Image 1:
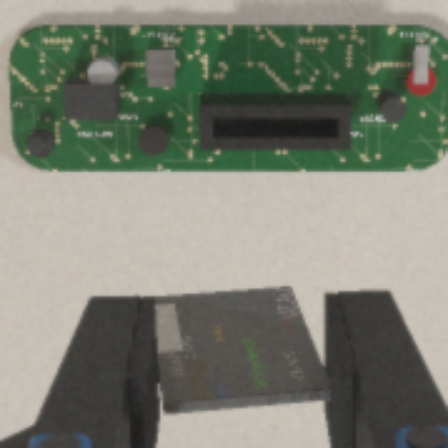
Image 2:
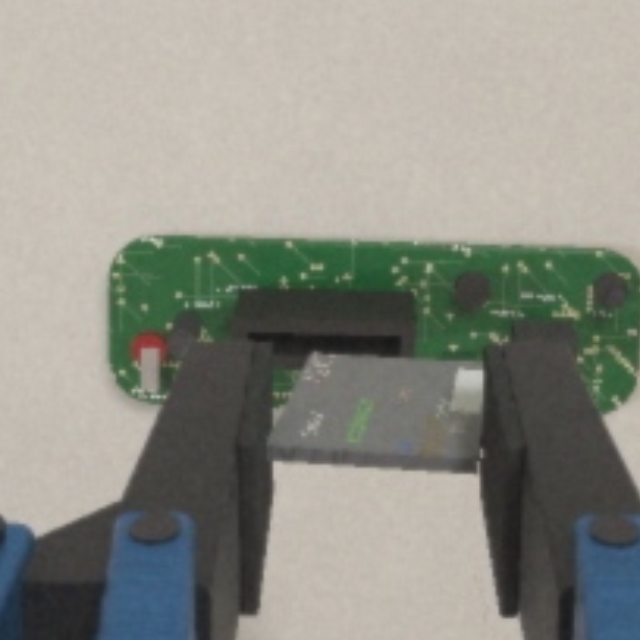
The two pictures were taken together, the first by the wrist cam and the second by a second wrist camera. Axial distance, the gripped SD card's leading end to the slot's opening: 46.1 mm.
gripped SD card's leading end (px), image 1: (220, 296)
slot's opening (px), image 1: (275, 128)
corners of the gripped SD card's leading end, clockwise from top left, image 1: (148, 296), (290, 285), (290, 296), (149, 307)
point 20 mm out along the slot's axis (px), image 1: (279, 152)
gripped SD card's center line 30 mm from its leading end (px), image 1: (246, 394)
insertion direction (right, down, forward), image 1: [0.00, -0.21, 0.98]
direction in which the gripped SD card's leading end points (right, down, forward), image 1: [-0.13, -0.31, 0.94]
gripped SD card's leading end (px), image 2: (399, 365)
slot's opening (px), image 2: (324, 345)
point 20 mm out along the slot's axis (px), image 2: (320, 399)
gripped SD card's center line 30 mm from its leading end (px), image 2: (372, 452)
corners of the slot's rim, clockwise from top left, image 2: (247, 331), (401, 336), (400, 358), (247, 354)
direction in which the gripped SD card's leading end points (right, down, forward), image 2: [0.13, -0.15, 0.98]
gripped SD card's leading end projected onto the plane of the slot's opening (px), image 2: (392, 245)
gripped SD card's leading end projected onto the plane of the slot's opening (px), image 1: (222, 213)

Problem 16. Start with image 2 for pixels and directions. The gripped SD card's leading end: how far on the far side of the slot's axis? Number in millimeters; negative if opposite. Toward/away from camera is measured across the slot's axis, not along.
-18.2

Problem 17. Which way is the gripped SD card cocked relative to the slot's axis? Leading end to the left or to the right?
right

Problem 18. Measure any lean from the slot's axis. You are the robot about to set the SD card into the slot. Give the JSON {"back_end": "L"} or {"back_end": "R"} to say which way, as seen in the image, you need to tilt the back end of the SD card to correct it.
{"back_end": "R"}

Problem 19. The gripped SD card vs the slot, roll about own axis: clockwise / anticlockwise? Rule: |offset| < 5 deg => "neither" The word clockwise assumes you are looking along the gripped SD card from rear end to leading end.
neither

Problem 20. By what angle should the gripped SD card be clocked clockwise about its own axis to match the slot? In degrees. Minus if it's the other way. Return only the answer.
1

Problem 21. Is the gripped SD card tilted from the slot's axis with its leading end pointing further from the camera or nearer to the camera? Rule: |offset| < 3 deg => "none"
further

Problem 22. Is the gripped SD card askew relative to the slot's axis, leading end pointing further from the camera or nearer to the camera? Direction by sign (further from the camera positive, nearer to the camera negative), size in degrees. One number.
6
